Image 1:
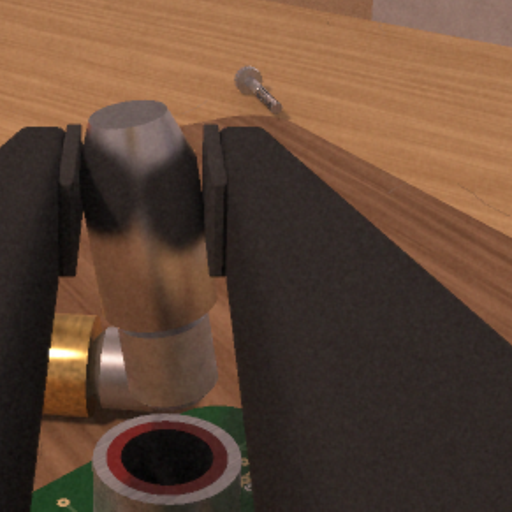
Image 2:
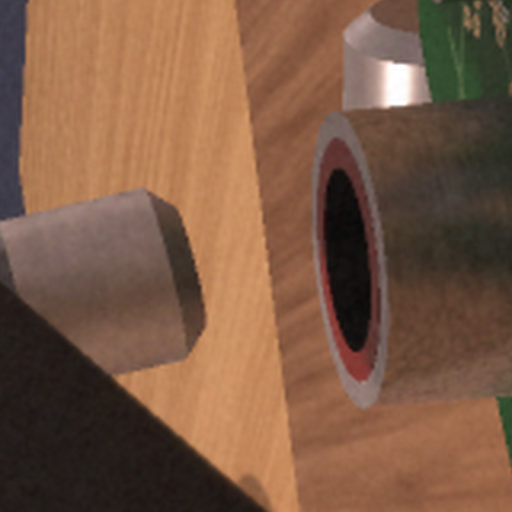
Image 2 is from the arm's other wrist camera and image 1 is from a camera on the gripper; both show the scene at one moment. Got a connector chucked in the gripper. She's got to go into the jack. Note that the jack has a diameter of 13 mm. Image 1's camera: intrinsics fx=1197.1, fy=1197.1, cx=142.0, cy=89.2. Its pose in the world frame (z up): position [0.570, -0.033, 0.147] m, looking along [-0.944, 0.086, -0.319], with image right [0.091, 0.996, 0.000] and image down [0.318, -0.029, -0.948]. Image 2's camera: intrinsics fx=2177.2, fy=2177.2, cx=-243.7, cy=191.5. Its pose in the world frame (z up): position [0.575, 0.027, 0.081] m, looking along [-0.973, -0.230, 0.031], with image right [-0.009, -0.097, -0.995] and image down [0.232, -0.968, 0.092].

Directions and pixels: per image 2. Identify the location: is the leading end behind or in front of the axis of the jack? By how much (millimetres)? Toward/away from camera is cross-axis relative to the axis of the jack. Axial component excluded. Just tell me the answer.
1.5 mm in front
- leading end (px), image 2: [189, 267]
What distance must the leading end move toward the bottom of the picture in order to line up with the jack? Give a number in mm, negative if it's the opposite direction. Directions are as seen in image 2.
0.5
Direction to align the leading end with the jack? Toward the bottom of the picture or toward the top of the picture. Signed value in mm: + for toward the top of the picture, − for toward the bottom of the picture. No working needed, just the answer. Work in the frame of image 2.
-0.5
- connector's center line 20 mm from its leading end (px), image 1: [152, 261]
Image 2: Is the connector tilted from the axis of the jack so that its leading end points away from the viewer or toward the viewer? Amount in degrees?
3.4 deg toward
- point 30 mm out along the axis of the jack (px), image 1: [168, 264]
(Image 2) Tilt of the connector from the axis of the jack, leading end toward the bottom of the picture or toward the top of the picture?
up
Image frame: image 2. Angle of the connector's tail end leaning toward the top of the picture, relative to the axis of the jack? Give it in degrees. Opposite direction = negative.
-8.2
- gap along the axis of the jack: 11.2 mm
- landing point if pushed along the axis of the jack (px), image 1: [174, 461]
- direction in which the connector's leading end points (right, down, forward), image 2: [0.97, -0.24, -0.08]
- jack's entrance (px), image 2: [347, 259]
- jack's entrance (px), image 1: [167, 456]
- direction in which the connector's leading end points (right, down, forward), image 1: [0.15, 0.94, 0.31]
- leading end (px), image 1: [175, 392]
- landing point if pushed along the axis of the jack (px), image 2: [351, 252]
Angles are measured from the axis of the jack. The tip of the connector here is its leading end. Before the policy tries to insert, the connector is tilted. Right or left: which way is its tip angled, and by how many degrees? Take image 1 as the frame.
Right, 8.9 degrees
